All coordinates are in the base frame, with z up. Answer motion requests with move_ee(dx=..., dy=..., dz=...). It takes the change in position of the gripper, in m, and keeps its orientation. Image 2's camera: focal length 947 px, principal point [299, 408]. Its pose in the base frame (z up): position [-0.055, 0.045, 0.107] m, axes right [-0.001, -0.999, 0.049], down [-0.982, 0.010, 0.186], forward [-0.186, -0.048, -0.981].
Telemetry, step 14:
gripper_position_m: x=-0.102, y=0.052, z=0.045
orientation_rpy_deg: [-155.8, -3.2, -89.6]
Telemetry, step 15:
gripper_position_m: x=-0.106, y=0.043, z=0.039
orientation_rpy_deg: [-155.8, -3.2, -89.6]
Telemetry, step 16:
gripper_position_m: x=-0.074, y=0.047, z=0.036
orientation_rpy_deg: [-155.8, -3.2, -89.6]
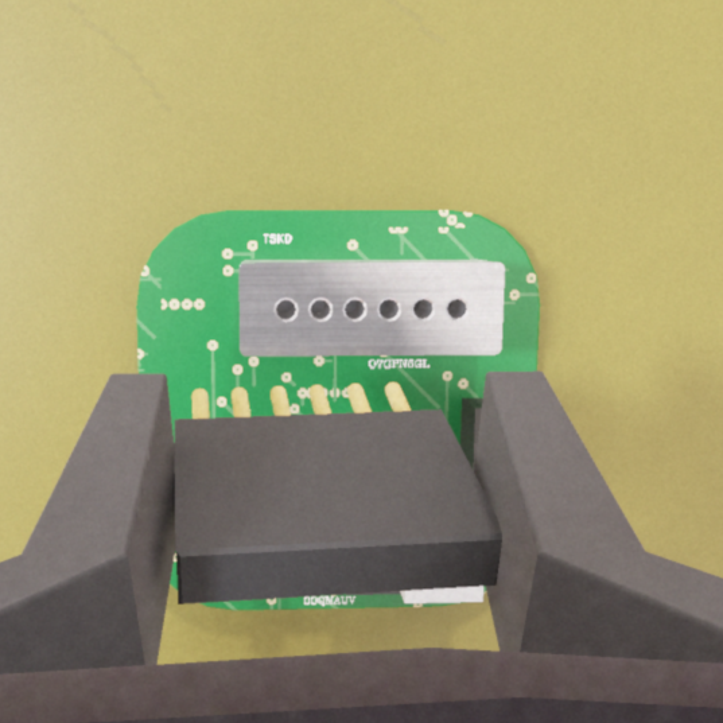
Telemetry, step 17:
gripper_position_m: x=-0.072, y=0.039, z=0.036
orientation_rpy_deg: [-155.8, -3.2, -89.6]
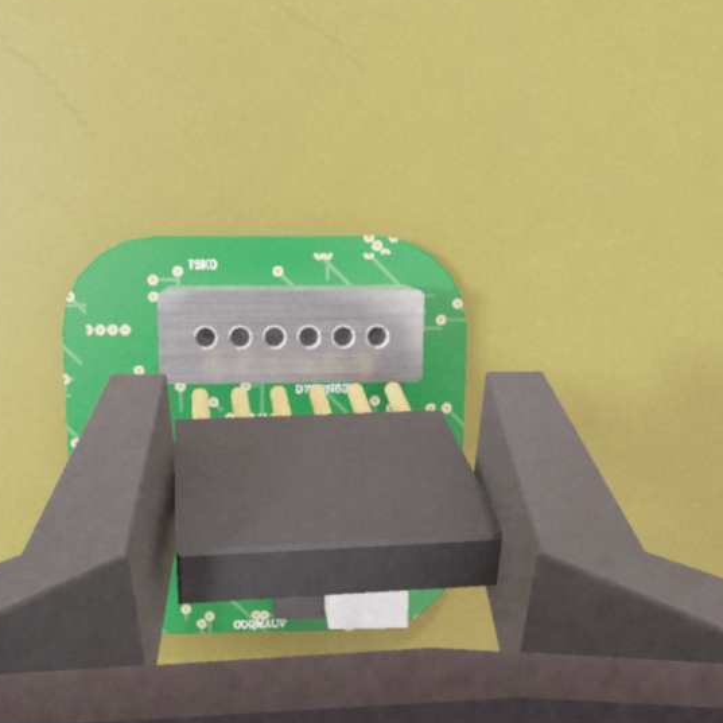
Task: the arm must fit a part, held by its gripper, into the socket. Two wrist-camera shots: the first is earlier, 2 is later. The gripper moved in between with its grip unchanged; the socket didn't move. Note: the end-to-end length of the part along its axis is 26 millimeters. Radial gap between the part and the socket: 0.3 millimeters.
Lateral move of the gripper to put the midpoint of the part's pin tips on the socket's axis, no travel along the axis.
move_ee(dx=0.004, dy=0.000, dz=0.000)
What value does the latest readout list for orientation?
[-155.8, -3.2, -89.6]
